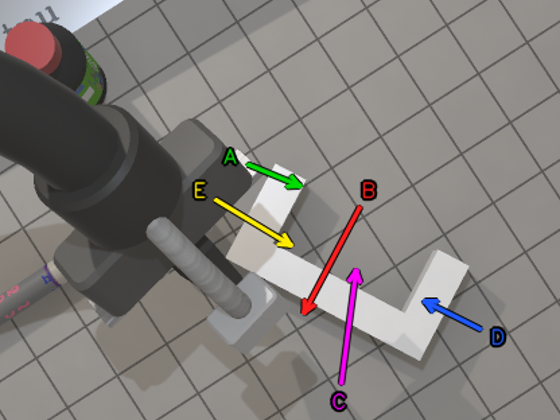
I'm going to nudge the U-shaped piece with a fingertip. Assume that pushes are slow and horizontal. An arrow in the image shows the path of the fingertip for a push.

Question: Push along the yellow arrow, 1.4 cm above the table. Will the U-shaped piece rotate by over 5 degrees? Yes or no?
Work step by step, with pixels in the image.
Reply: The push goes from (215, 199) to (290, 245).
In the image, it goes mostly right.
The center of mass is at (339, 275).
The push's line passes through the center of mass.
Pushing right, through the center of mass, slides it with almost no turn.
Answer: No
